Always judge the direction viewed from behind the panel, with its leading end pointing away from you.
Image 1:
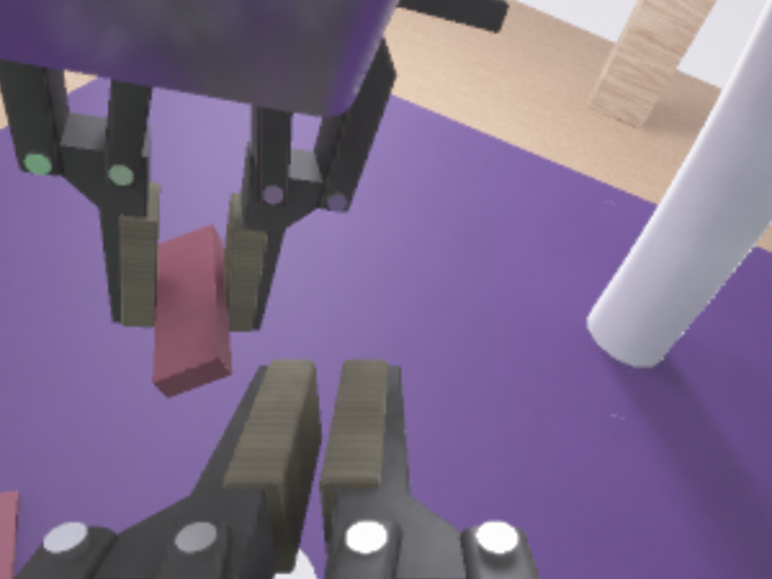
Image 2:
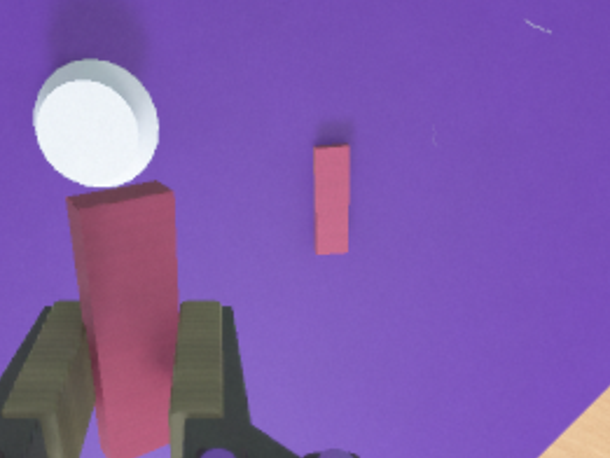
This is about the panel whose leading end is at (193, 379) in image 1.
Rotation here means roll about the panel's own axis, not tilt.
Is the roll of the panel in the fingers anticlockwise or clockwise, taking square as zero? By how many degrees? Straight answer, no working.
31.6° clockwise
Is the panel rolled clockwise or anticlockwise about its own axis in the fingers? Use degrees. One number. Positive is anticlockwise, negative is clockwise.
-31.6
